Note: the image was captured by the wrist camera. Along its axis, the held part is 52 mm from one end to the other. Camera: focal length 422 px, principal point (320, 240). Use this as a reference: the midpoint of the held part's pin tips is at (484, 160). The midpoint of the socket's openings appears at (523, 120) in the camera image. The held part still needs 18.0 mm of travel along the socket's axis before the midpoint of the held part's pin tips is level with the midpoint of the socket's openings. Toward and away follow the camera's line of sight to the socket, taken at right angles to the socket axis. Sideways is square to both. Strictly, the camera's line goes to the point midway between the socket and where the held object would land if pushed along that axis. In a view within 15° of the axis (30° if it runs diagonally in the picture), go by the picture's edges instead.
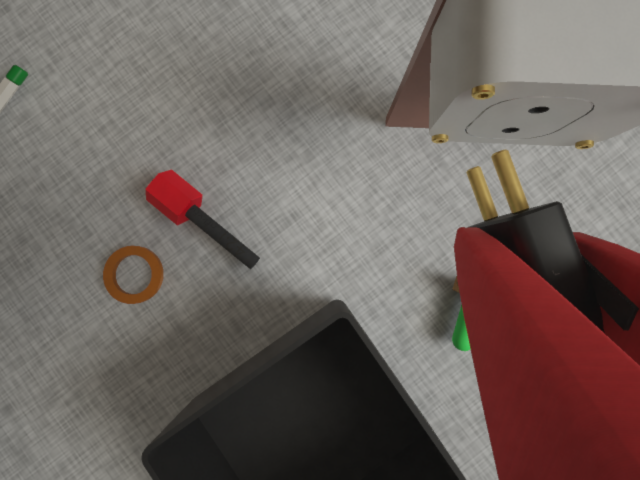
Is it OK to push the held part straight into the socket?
Not yet. Tilt the held part's tail end 19° left and 9° towards the camera, pivoting on its tip. Shift the held part 10 mm right and 23 mm away from the camera. Then push it straight in.
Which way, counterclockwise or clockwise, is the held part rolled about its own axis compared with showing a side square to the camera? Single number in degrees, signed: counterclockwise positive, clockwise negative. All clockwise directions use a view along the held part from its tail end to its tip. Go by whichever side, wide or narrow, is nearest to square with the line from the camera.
-24
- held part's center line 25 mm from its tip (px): (515, 245)
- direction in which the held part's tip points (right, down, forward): [-0.32, -0.95, 0.05]
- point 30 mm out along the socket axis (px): (522, 213)
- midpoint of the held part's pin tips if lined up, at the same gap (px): (522, 176)
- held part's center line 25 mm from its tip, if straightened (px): (482, 249)
